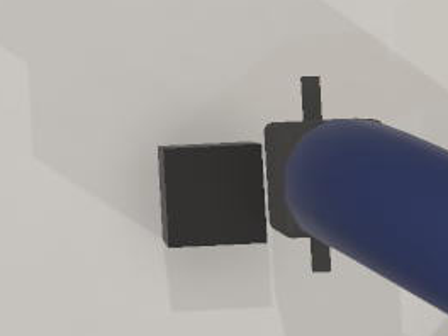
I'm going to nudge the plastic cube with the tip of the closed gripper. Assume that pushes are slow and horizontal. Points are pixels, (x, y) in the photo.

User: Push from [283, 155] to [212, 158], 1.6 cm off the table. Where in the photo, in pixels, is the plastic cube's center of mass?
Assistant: [210, 193]

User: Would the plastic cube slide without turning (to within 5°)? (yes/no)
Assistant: no
